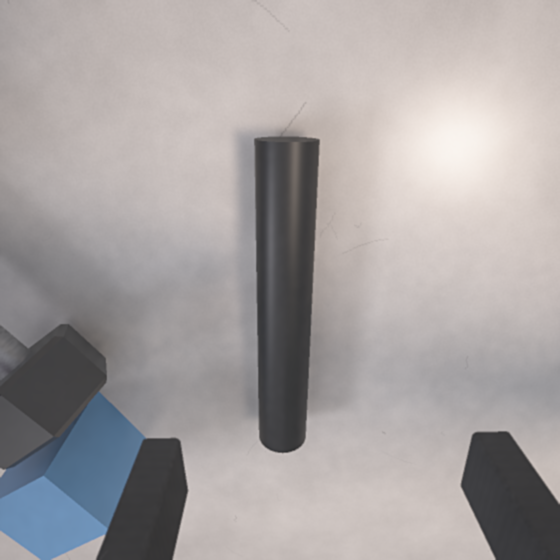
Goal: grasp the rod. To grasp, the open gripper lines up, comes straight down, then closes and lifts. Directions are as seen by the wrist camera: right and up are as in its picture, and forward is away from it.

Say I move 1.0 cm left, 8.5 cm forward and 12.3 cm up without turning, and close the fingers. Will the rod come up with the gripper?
No.

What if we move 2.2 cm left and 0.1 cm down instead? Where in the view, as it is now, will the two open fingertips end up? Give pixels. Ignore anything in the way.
(93, 470) and (373, 464)

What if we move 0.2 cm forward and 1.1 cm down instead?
(187, 503) and (460, 498)

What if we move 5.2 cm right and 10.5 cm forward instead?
(337, 369) and (472, 366)

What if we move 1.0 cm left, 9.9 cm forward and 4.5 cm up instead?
(212, 279) and (351, 276)

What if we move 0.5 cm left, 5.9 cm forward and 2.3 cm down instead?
(208, 455) and (383, 452)

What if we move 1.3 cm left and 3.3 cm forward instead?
(169, 418) and (379, 414)

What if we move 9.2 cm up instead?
(185, 86) and (464, 80)
